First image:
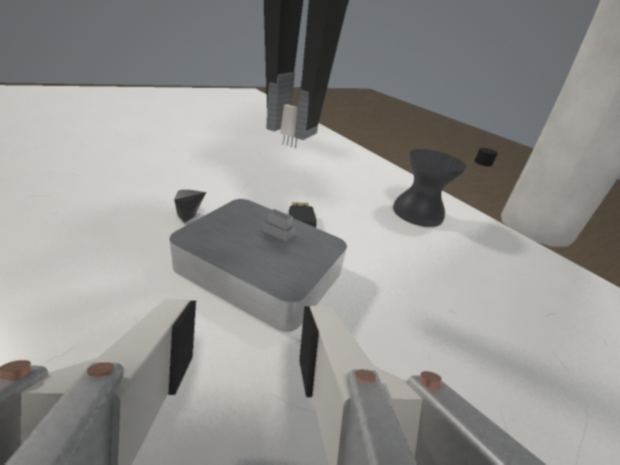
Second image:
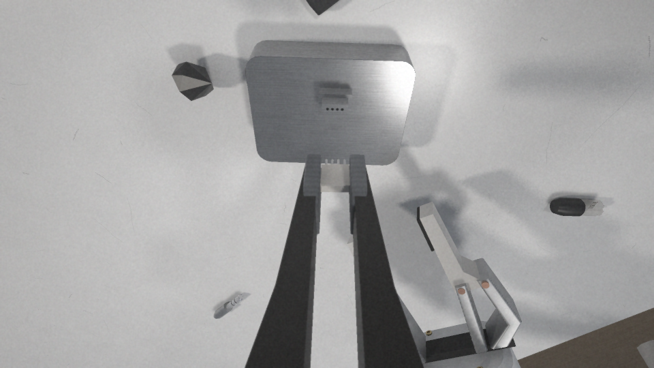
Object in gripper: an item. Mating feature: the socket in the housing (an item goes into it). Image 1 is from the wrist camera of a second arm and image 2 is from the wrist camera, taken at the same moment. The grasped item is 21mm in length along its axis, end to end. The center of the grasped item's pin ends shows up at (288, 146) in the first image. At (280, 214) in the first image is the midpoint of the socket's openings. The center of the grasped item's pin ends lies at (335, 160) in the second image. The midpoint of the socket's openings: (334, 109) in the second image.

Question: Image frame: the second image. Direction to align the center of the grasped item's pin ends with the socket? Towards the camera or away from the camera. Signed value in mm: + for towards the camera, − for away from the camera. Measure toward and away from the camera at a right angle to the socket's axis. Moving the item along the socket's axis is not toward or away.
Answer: -0.8
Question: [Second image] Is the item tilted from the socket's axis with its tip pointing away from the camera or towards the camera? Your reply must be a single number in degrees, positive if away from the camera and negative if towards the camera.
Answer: 7
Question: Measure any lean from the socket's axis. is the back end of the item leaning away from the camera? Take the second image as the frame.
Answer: no
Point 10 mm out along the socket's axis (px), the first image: (282, 199)
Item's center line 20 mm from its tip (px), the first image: (295, 108)
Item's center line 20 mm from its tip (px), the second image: (335, 188)
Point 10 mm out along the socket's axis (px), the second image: (334, 119)
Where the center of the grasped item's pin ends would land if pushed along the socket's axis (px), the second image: (335, 108)
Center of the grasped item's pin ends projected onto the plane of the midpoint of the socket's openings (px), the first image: (281, 214)
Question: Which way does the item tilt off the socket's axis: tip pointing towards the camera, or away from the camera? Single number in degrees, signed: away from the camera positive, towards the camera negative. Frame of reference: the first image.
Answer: -6
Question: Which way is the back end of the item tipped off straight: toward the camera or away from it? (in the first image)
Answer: The back end is tipped away from the camera.
